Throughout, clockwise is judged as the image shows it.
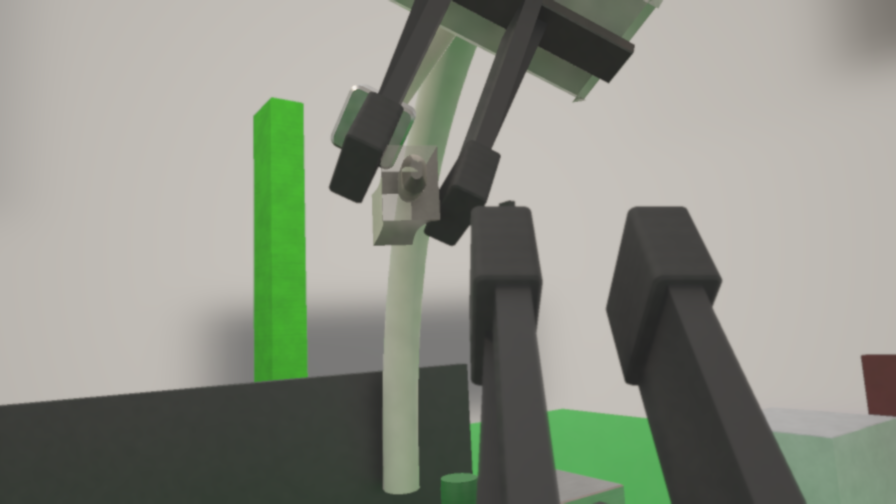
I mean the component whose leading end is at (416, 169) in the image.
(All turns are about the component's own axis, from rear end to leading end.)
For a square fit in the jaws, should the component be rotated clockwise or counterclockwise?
Clockwise
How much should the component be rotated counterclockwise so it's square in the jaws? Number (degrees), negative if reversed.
-25.6
